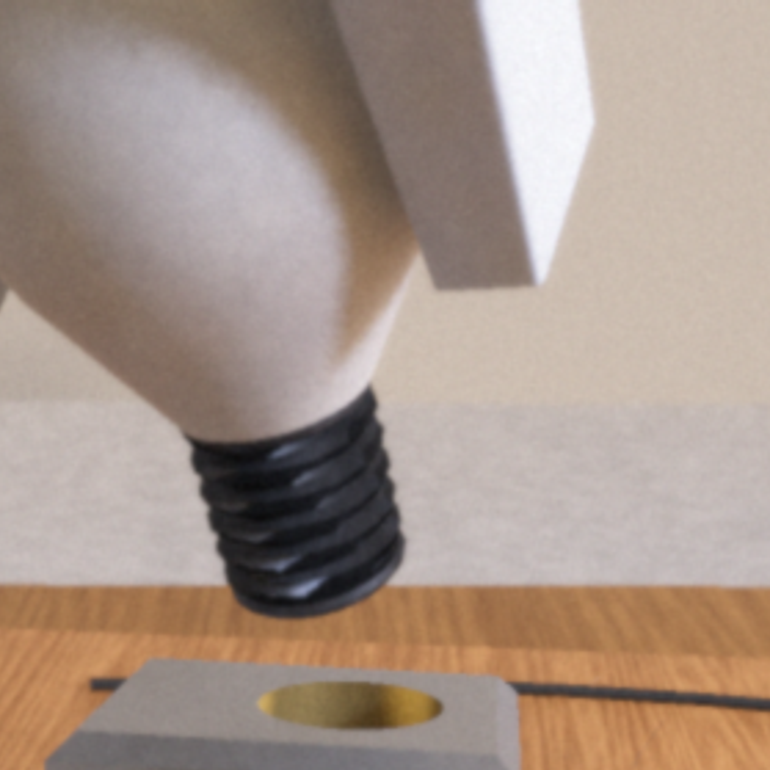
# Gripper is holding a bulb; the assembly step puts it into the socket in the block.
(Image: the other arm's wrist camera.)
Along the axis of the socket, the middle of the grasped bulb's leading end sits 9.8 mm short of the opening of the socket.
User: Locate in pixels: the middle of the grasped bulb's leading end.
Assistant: (318, 570)

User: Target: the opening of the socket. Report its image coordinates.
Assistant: (350, 704)

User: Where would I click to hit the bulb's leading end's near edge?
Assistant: (324, 618)

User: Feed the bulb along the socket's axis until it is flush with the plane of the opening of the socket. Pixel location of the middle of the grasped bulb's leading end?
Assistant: (315, 698)

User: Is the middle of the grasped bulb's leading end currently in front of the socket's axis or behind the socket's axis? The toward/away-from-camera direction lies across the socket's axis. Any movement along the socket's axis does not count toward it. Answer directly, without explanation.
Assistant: Behind

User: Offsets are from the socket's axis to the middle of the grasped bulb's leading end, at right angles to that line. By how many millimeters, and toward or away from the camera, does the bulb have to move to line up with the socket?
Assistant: 1 mm toward the camera.

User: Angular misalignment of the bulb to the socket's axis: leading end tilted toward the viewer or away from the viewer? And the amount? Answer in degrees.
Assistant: Away, 21.4°

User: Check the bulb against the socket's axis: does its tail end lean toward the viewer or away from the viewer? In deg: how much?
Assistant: Toward, 21.4°

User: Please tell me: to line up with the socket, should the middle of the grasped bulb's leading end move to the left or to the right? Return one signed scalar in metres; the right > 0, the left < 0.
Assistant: 0.003

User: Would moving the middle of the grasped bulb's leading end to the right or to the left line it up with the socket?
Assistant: Right

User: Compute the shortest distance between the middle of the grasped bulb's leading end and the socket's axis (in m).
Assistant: 0.003 m
